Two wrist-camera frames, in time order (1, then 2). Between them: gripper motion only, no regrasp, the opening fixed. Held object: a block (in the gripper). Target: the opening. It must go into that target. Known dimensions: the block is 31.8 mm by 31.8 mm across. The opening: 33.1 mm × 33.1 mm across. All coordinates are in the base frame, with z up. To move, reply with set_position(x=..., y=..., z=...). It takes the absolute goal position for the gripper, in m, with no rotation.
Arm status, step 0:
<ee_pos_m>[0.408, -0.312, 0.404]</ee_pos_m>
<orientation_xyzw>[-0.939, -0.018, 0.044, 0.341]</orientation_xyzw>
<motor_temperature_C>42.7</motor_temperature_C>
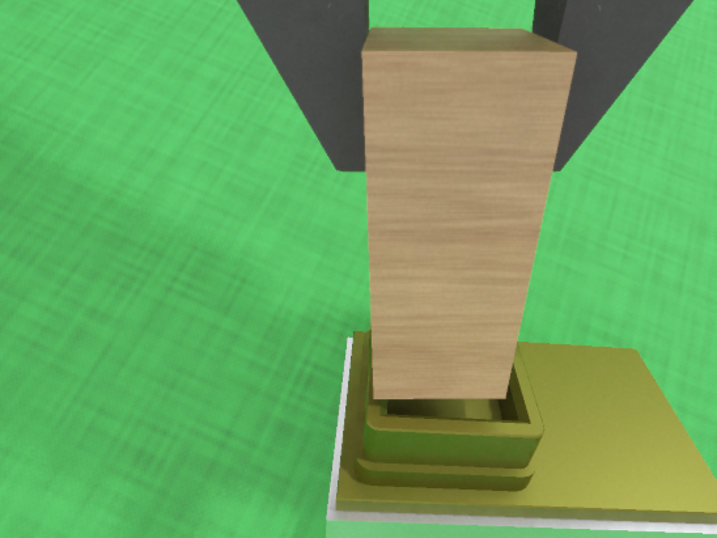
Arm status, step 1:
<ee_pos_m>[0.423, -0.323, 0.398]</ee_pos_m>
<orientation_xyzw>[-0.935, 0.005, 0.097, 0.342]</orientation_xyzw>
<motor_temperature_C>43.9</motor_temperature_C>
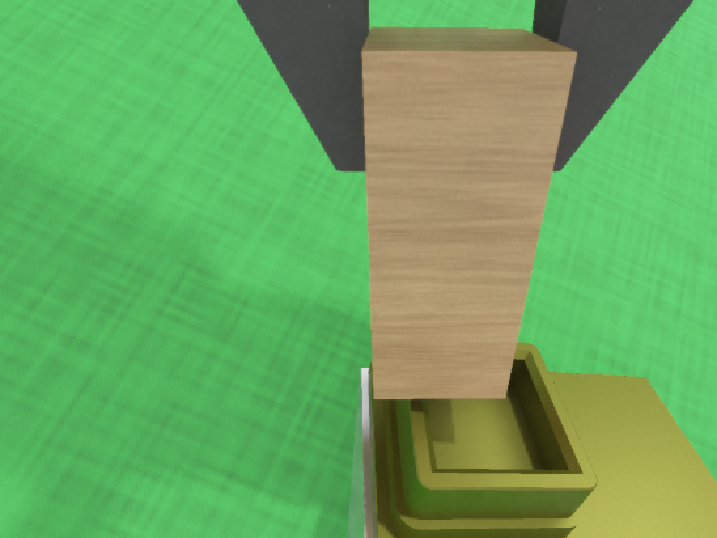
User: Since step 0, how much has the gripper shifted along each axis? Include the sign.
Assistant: [0.015, -0.011, -0.006]
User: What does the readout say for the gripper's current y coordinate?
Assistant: -0.323
